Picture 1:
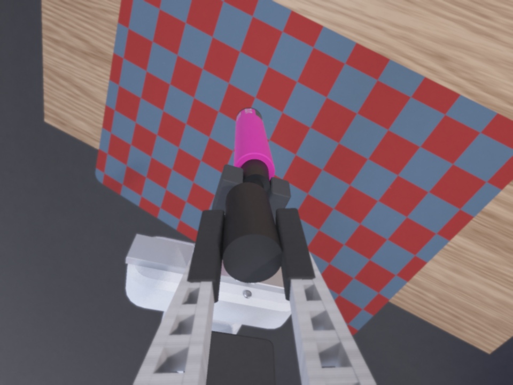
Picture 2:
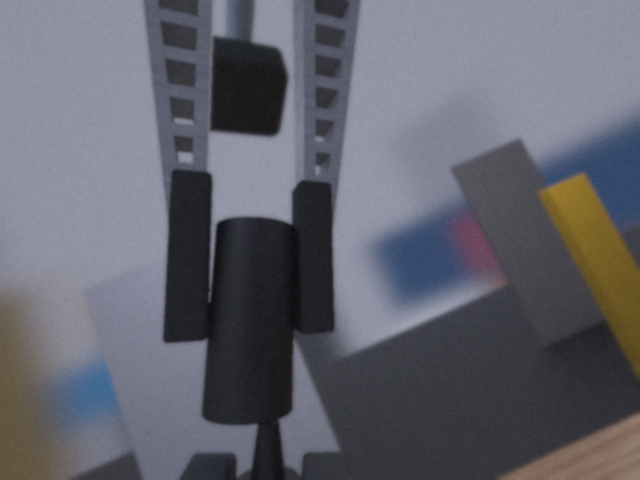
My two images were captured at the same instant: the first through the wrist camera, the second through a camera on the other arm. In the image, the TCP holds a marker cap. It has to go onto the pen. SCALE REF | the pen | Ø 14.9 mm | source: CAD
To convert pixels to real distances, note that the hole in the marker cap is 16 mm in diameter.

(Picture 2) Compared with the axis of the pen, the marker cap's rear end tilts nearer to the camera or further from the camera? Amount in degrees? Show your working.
If it were straight, the marker cap would be seen about 72° from end-on
It's seen about 76° from end-on
Its rear end leans 76 - 72 = 4° further from the camera, so its leading end points nearer to the camera
Answer: Further, 4 degrees

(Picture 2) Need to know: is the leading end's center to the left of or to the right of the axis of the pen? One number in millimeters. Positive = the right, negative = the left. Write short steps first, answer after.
Leading end at [248, 411], pen at [268, 422]
Gap along the axis ≈ 2.5 mm
Pushed straight on, it lands at [248, 424]
Its miss has a component of 20.7 px to the left
Scale that way ≈ 4.96 px/mm
Offset = 20.7 / 4.96 = 4.2 mm
Answer: -4.2
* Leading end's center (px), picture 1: [247, 202]
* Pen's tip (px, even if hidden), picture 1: [256, 198]
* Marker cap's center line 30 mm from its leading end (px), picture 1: [251, 242]
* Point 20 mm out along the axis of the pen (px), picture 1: [259, 225]
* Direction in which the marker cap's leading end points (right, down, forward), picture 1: [-0.07, -0.43, 0.90]
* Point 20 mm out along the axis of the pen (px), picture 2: [270, 322]
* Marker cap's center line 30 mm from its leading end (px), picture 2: [254, 266]
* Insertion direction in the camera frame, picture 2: [0.01, 0.98, -0.18]
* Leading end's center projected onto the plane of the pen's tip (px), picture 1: [247, 199]

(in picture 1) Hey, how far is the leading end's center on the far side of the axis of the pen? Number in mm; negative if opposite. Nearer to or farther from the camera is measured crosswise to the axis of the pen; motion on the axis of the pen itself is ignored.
-0.2
